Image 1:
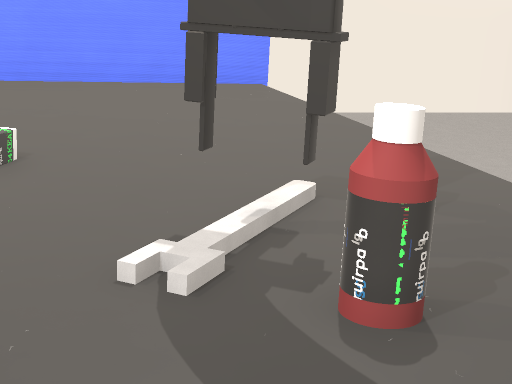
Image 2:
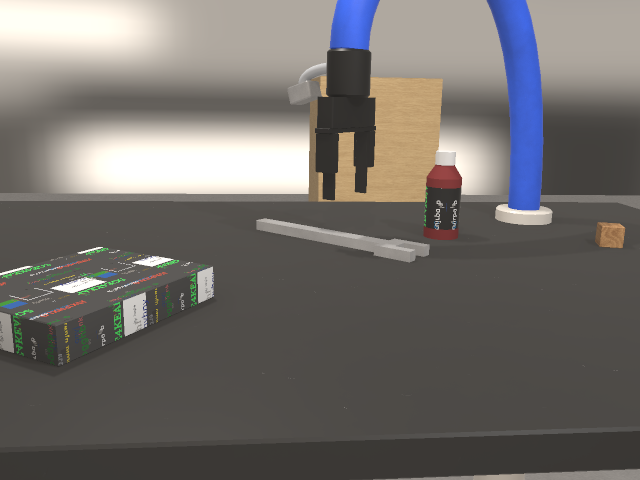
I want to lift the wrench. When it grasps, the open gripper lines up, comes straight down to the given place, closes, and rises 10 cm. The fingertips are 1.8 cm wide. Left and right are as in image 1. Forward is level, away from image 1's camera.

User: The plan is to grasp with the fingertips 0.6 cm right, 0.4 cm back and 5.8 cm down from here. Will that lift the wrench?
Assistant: Yes.
